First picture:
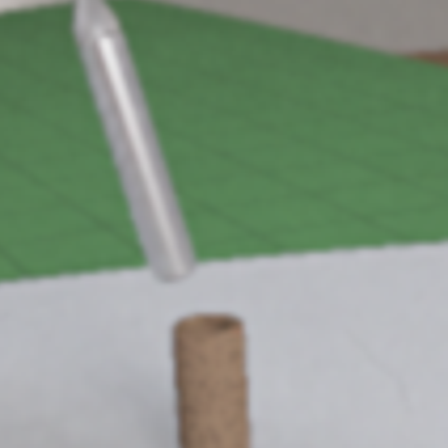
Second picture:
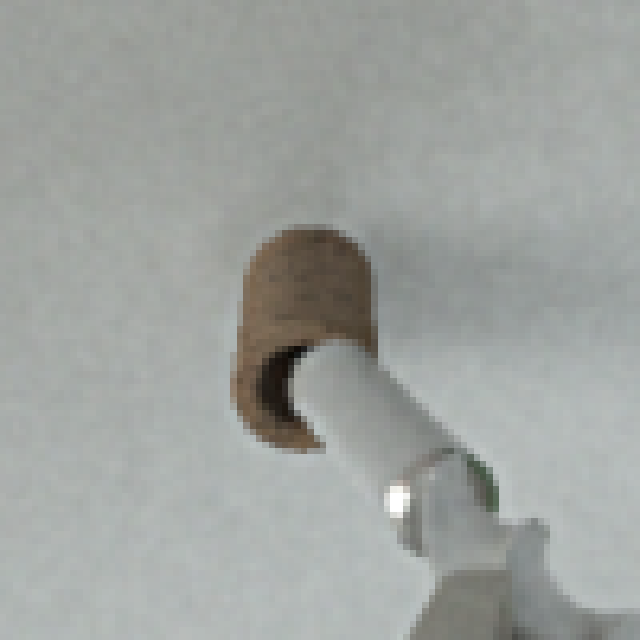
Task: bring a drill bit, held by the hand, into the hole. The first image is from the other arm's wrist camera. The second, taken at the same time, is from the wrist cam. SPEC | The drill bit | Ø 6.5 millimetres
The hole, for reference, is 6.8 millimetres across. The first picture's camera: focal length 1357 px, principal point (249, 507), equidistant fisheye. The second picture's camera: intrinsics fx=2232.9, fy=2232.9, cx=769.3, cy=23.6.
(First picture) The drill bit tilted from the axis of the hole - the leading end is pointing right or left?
Right
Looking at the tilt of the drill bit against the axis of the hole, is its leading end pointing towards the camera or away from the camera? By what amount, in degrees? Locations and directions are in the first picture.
5° towards
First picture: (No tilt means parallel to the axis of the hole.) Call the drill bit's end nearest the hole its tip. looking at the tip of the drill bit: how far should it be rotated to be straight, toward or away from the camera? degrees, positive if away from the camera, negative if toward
+5°
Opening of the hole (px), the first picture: (207, 323)
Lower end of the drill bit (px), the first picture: (177, 276)
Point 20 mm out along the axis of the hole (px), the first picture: (199, 190)
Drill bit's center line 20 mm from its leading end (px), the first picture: (134, 145)
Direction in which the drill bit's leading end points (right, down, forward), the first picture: [0.29, 0.88, 0.38]
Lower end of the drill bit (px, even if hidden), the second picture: (334, 383)
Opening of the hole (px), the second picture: (304, 388)
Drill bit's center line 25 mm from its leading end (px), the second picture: (406, 462)
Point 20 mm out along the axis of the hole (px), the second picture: (299, 503)
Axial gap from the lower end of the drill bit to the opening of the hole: 7 mm
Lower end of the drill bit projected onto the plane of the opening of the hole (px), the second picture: (335, 346)
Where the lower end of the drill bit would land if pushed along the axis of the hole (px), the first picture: (180, 324)
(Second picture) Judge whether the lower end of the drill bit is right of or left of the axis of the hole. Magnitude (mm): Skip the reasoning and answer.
2 mm right
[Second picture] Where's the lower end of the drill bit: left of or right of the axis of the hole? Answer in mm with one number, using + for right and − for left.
2
